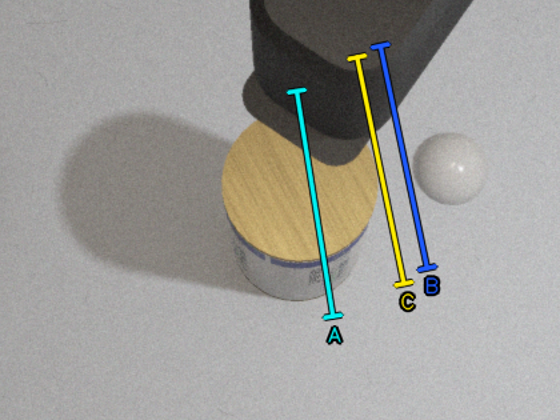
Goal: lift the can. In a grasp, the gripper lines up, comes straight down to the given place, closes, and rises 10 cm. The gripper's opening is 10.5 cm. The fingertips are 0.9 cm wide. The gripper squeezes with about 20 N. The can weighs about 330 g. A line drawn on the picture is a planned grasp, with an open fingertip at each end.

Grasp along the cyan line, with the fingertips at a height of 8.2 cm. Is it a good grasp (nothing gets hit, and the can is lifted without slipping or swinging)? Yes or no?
Yes
